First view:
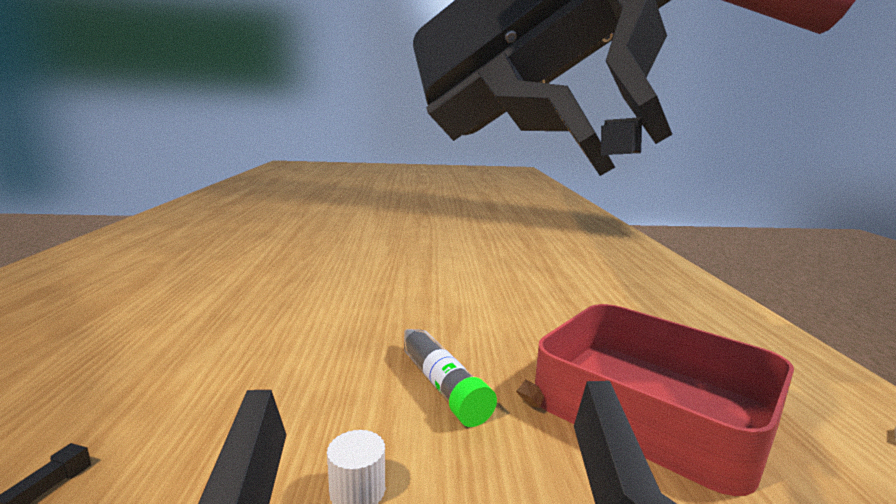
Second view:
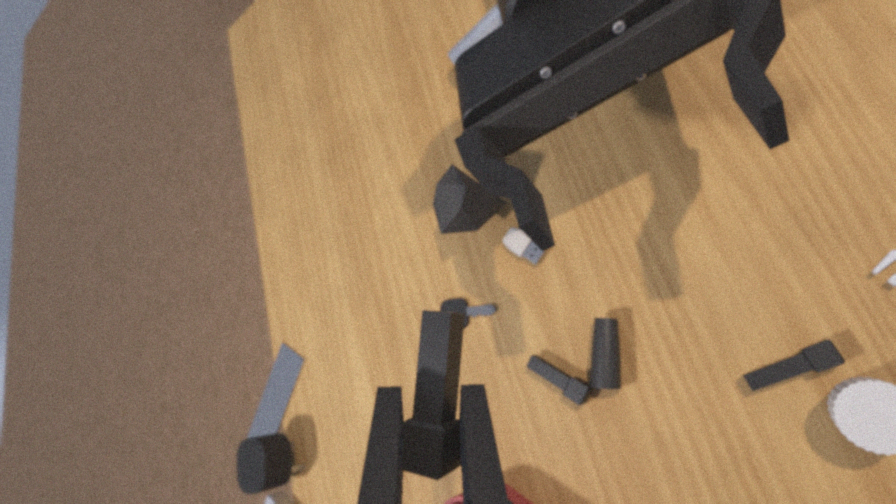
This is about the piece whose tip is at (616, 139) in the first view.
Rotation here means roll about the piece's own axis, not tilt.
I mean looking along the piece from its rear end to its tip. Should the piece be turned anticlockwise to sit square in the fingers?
No
